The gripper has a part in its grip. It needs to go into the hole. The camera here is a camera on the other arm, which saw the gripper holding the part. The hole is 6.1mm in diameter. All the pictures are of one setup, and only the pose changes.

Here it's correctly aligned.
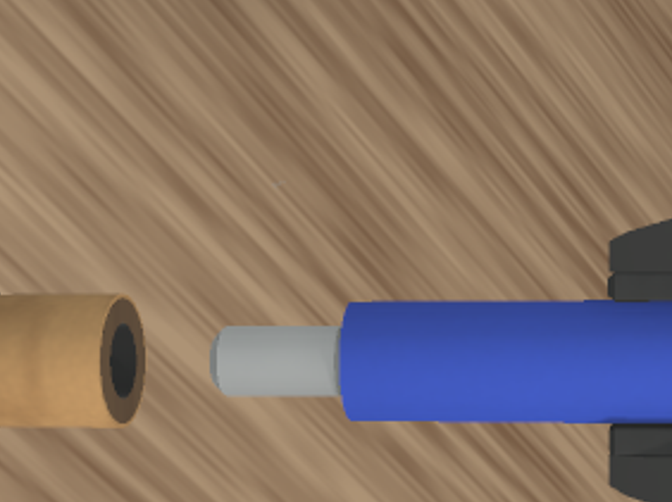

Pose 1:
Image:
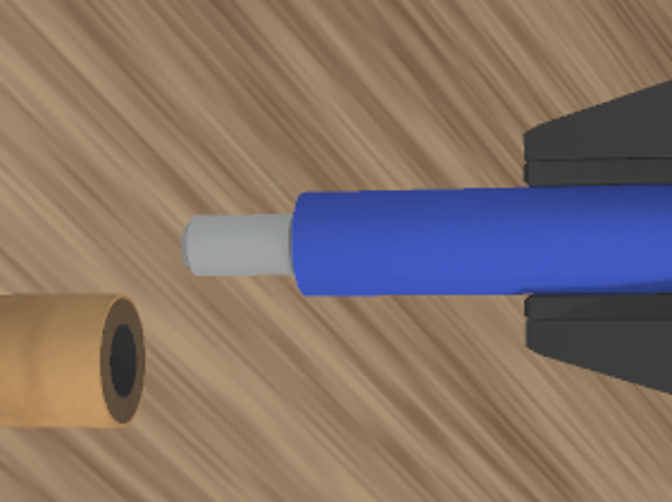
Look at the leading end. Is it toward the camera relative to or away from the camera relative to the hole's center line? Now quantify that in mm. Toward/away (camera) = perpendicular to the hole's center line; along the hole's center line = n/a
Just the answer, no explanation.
away, 16.5 mm
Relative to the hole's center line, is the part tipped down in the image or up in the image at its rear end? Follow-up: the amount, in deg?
up, 0.1°
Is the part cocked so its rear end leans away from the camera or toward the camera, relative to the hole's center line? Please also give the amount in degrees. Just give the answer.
toward, 1.0°
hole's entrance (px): (123, 360)
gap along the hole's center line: 0.2 mm

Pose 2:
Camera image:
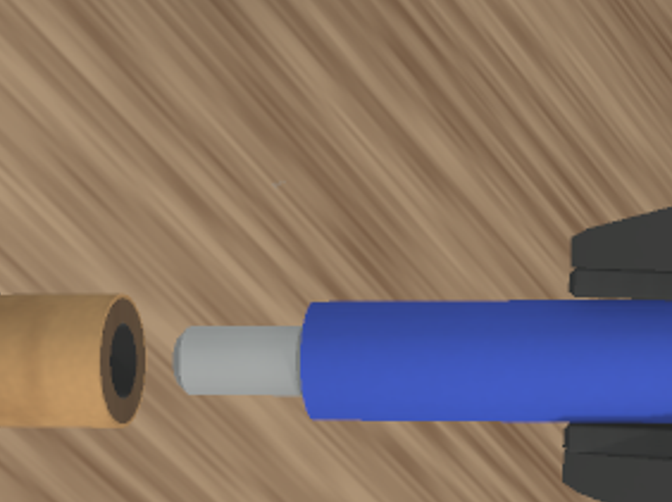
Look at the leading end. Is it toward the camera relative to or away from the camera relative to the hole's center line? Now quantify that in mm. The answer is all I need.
away, 0.2 mm
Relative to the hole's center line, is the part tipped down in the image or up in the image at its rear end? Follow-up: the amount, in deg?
up, 0.1°
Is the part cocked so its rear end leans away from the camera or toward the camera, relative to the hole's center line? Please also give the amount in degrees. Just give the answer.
0.0°
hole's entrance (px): (123, 360)
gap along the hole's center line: 4.8 mm

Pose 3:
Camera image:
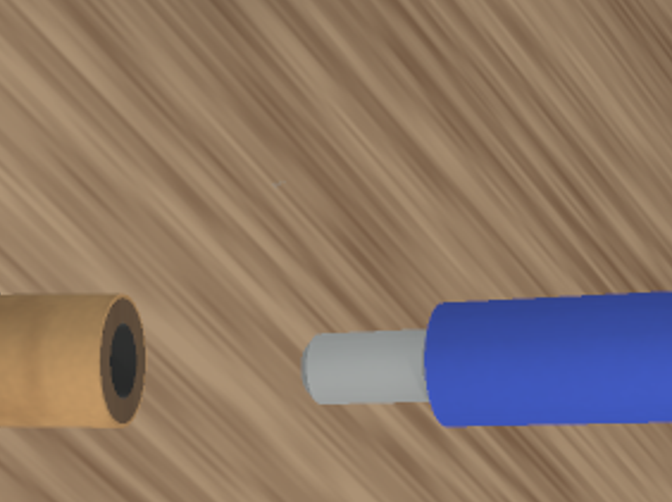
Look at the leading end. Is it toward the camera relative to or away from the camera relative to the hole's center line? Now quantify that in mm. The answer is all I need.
toward, 1.3 mm
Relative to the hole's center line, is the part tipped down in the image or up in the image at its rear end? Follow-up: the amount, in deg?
up, 2.1°
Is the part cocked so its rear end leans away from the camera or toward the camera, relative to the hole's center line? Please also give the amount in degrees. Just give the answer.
toward, 10.3°
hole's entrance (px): (123, 360)
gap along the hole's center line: 15.8 mm

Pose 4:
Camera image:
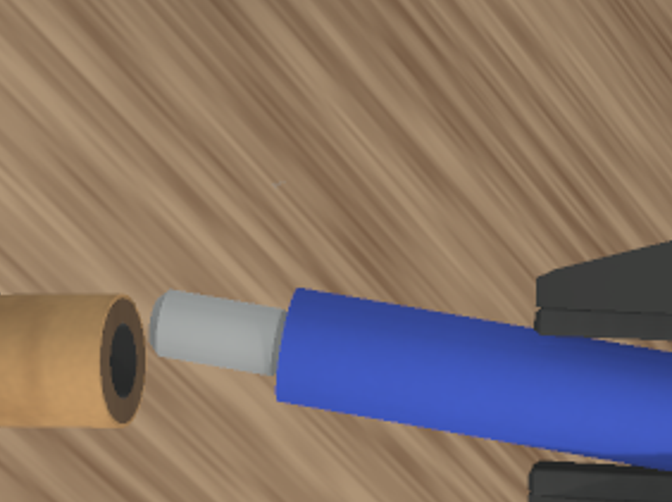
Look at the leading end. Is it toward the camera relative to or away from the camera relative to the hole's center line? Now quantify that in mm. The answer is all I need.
away, 0.9 mm
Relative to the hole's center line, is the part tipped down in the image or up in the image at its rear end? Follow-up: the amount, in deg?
down, 10.0°
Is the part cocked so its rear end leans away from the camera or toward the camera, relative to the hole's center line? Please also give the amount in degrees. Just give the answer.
away, 6.9°
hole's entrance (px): (123, 360)
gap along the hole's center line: 2.4 mm

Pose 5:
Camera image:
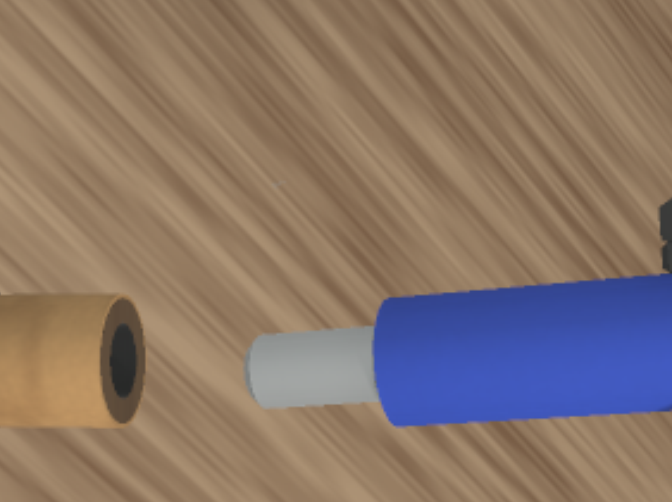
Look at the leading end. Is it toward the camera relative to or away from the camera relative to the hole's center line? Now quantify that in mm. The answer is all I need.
toward, 6.9 mm
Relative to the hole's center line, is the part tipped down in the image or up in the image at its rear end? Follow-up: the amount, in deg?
up, 4.1°
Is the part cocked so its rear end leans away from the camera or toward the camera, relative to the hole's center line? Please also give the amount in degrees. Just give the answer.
toward, 7.8°
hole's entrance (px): (123, 360)
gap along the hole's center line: 12.8 mm

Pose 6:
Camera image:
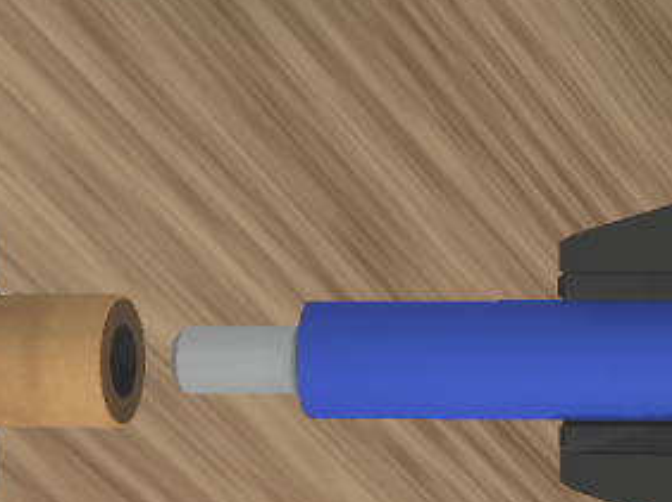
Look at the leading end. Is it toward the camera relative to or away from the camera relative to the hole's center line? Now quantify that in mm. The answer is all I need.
away, 1.8 mm
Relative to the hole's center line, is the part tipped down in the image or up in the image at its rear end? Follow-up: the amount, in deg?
0.0°
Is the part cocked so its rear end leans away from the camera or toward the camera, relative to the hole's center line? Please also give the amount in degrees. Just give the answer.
0.0°
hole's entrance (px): (123, 360)
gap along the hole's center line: 4.0 mm

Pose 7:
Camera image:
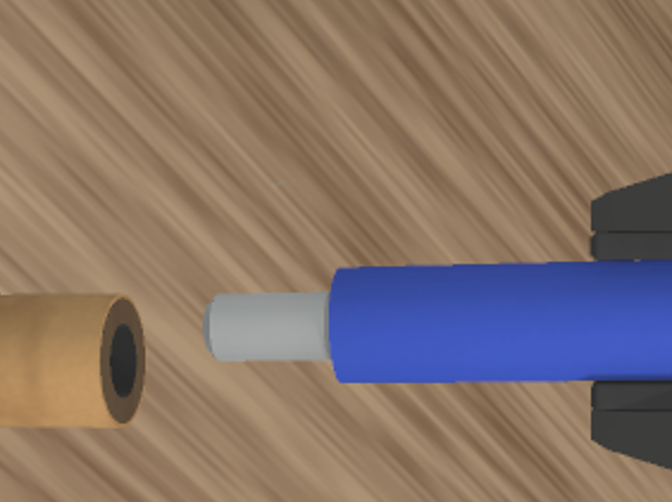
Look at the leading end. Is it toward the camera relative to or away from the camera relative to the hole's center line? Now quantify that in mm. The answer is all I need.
away, 2.9 mm
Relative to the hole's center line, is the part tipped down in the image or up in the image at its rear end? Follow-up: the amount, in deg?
up, 0.9°
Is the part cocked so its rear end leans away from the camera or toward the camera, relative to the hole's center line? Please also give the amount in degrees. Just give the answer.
toward, 0.1°
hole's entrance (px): (123, 360)
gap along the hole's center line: 6.4 mm
